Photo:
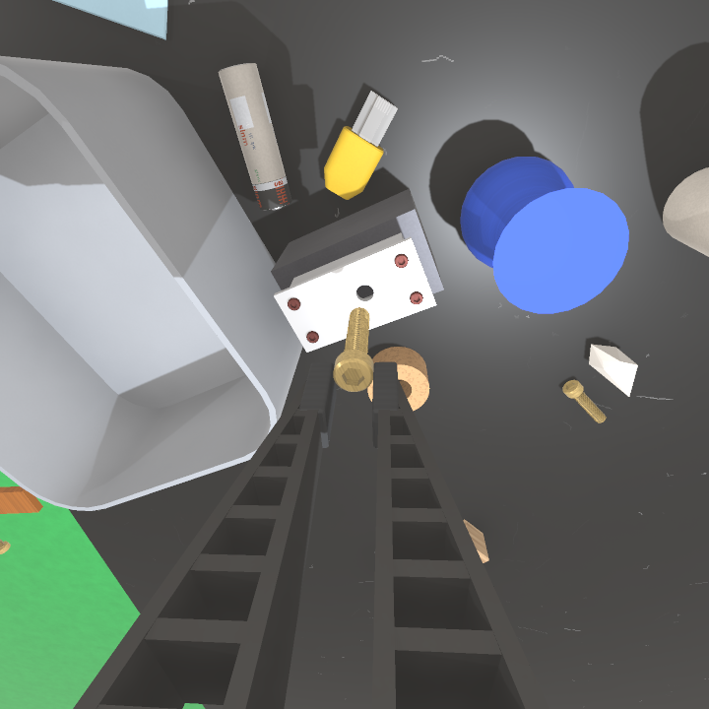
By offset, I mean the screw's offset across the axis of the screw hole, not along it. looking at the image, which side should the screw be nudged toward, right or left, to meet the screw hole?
right

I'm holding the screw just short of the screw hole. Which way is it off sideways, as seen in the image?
Left.

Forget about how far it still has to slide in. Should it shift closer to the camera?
No
